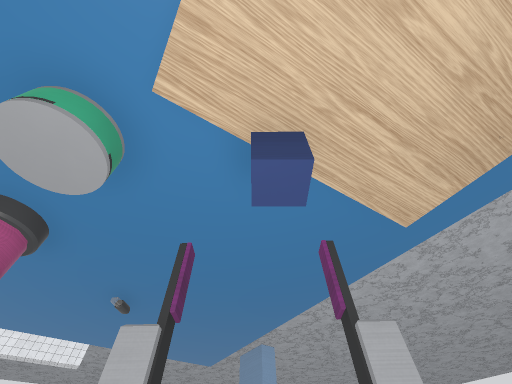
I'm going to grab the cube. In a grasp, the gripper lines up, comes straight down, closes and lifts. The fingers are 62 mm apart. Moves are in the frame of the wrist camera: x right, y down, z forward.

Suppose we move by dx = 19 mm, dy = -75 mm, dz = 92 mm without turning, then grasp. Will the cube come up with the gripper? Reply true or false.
true
